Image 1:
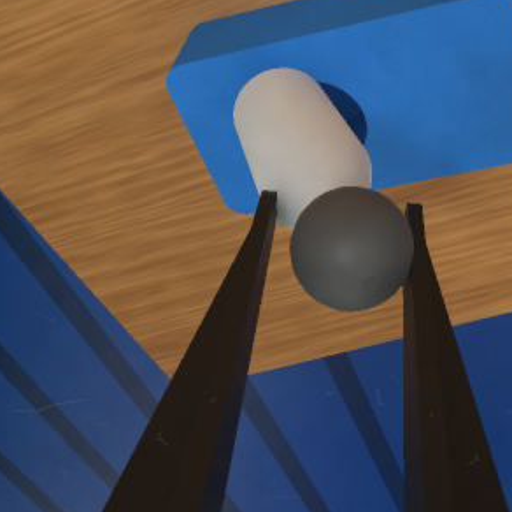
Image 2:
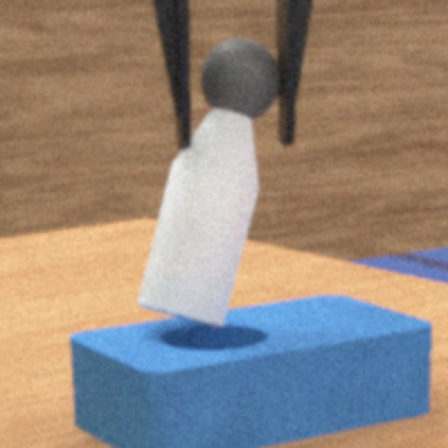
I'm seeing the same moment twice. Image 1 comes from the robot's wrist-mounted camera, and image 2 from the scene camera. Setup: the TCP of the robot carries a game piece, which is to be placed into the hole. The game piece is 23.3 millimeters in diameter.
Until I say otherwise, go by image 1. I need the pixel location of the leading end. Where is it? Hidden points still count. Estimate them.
(280, 112)

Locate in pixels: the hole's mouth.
(312, 128)

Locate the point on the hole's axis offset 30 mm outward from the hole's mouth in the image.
(300, 203)

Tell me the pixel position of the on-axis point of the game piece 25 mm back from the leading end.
(303, 154)

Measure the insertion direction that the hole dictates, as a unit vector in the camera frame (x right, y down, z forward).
[0.01, -0.58, 0.81]

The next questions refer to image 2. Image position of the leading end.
(179, 317)

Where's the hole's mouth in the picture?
(213, 337)

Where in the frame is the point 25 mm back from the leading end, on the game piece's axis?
(203, 223)

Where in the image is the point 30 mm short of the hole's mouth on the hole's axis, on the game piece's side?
(211, 221)

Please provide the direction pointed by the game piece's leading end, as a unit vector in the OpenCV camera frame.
[-0.25, 0.96, 0.11]

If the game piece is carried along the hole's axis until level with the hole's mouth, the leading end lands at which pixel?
(180, 332)

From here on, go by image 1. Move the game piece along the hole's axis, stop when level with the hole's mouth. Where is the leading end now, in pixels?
(283, 103)

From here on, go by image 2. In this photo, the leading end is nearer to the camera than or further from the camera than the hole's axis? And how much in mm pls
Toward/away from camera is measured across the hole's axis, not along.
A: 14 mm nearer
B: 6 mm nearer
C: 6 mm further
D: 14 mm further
C

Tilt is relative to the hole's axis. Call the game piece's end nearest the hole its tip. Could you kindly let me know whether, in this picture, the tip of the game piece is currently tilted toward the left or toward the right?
The tip is tilted toward the left.

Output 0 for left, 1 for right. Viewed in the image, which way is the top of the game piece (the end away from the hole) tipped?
1

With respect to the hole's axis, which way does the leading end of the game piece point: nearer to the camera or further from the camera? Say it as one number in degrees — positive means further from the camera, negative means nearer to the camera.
-14

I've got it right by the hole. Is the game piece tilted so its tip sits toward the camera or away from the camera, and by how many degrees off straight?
Tip toward the camera, 14°
